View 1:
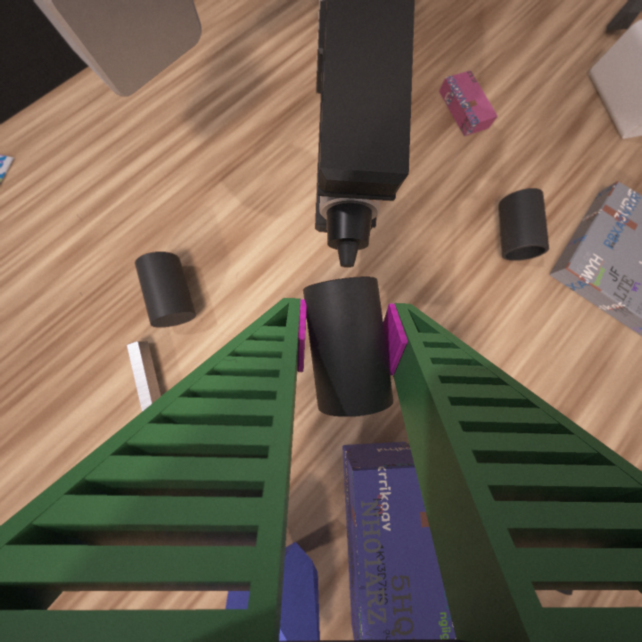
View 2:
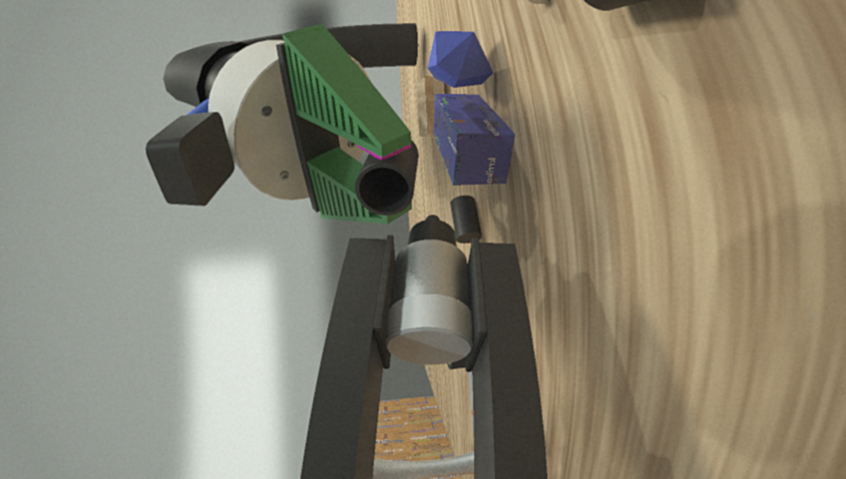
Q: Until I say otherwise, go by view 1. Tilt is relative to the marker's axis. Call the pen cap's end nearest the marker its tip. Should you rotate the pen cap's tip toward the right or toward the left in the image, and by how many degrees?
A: Toward the right, 10°
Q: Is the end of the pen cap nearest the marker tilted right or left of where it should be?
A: left
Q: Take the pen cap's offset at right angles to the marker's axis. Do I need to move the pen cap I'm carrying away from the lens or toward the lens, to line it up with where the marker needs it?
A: I need to move it away from the lens.
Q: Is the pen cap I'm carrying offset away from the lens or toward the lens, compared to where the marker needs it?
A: It's offset toward the lens.
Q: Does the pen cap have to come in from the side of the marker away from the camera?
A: No
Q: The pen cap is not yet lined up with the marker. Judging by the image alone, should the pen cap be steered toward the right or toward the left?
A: Toward the right
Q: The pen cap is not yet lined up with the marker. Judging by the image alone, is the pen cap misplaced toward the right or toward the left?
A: Toward the left
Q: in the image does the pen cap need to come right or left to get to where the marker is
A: right
